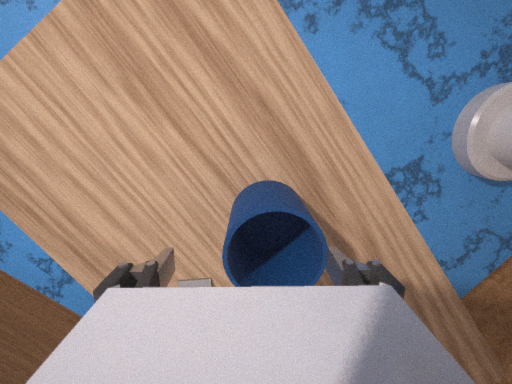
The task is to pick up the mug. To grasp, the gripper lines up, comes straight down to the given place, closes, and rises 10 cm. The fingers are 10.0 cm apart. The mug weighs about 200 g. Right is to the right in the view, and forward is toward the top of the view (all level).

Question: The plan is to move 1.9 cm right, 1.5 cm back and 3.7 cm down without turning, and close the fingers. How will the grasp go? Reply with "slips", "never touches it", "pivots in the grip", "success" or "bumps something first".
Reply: success
